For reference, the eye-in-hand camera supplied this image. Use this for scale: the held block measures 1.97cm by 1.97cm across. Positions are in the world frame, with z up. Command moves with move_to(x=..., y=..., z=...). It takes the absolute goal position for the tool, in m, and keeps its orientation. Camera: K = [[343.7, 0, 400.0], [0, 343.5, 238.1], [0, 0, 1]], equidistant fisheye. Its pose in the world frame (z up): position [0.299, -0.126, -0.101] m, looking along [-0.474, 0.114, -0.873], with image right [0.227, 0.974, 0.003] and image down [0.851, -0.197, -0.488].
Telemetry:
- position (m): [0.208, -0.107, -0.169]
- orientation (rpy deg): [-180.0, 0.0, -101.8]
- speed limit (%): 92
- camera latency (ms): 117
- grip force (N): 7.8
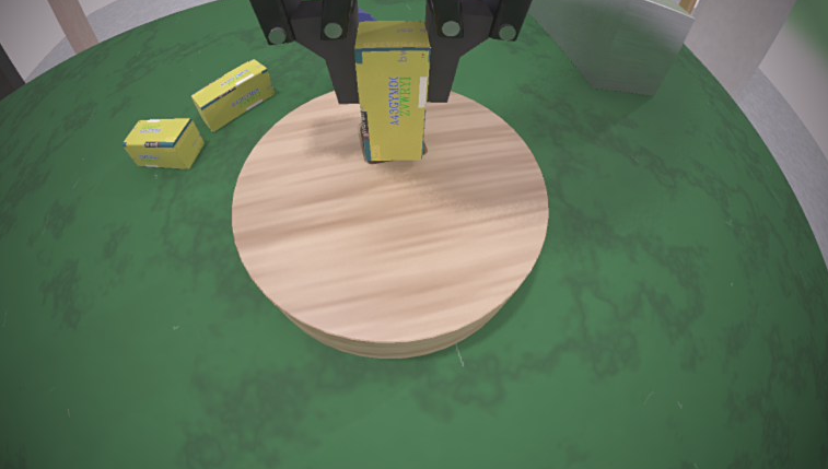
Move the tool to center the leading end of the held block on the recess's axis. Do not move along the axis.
move_to(x=0.204, y=-0.107, z=-0.169)
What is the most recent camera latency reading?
117 ms
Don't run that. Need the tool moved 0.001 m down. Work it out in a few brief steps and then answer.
Now at [0.208, -0.107, -0.169]
Move by [0.000, 0.000, -0.001]
x: 0.208 + 0.000 = 0.208
y: -0.107 + 0.000 = -0.107
z: -0.169 - 0.001 = -0.170
Answer: move_to(x=0.208, y=-0.107, z=-0.170)
